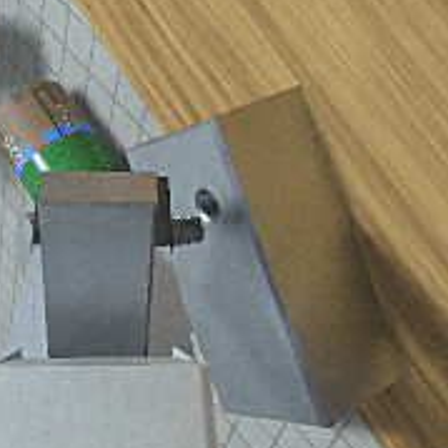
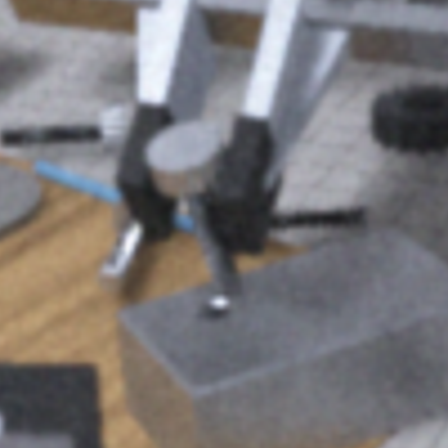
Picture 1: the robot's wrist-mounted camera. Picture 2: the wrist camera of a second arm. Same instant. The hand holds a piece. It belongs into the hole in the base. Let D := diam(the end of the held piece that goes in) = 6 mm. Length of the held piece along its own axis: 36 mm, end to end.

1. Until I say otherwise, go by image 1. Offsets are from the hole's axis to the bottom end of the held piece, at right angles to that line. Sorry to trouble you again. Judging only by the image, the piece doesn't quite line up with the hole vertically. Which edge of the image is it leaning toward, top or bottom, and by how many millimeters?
Bottom, 3.5 mm

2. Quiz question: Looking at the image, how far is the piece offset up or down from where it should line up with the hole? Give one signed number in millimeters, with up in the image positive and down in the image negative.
-3.5 mm

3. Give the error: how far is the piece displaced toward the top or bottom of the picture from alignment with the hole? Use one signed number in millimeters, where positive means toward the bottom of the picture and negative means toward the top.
+3.5 mm

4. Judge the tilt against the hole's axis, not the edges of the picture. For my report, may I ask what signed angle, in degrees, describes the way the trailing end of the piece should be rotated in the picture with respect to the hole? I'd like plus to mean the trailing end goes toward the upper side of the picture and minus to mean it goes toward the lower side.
-15°

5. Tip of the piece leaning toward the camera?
Yes
